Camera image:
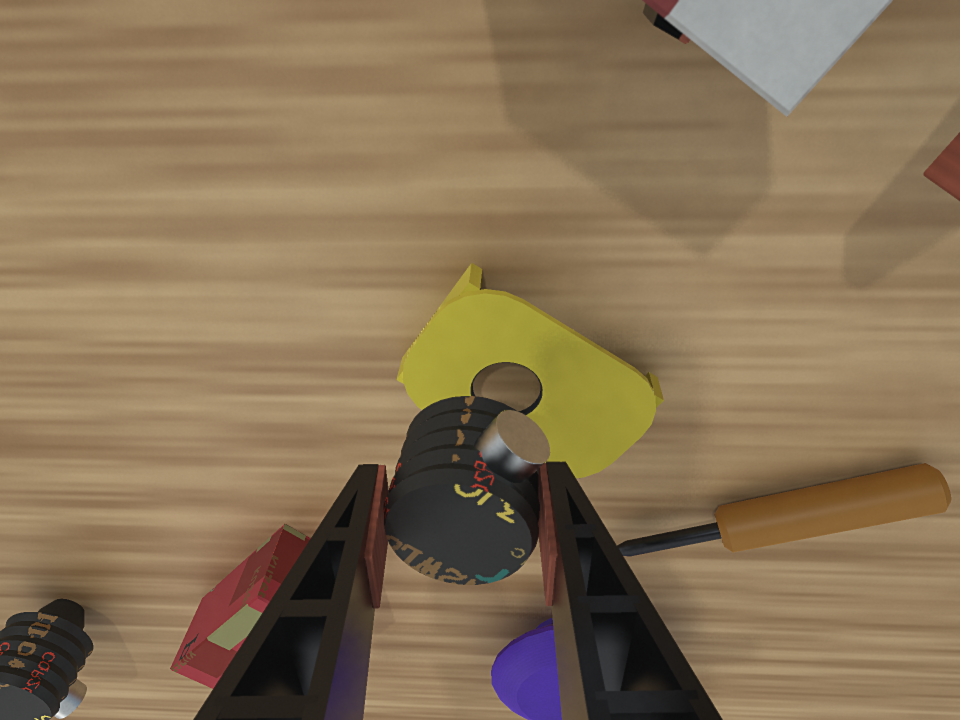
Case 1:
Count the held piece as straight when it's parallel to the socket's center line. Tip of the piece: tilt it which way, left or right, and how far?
4° to the left
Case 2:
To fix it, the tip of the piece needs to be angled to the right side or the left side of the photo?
It needs to be angled to the left side.
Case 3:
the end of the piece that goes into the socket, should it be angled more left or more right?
left
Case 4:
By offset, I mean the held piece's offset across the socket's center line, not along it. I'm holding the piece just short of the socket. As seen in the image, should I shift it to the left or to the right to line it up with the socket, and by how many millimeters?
To the right, 5.8 mm
